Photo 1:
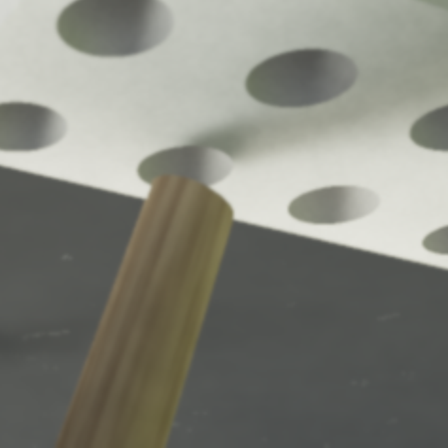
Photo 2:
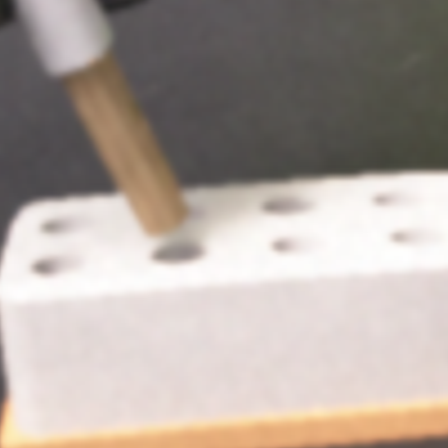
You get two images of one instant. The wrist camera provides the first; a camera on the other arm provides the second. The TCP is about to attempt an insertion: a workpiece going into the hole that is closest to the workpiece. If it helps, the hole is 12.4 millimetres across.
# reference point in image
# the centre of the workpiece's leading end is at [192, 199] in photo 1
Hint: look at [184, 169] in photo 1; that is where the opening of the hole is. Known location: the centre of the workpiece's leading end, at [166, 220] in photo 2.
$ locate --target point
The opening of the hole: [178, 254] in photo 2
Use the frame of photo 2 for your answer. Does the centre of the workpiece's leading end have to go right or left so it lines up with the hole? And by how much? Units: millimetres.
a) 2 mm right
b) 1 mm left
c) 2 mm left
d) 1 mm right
a
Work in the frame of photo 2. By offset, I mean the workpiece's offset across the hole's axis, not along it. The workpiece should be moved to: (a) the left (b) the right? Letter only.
b
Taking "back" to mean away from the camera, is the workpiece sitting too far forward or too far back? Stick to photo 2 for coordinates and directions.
too far back
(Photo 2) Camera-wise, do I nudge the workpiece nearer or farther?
nearer
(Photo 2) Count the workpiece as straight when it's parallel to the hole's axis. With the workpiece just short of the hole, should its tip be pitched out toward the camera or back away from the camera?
Out toward the camera
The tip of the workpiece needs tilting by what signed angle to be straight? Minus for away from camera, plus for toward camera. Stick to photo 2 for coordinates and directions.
+12.6°
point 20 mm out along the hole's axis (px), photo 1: [205, 333]
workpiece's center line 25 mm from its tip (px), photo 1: [121, 411]
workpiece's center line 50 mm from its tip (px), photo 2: [56, 8]
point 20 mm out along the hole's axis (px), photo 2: [172, 156]
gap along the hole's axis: 6 mm
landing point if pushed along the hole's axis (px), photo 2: [168, 248]
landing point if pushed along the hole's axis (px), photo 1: [186, 153]
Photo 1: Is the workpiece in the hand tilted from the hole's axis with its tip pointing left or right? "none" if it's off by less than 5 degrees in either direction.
right
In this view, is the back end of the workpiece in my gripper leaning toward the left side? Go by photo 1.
Yes
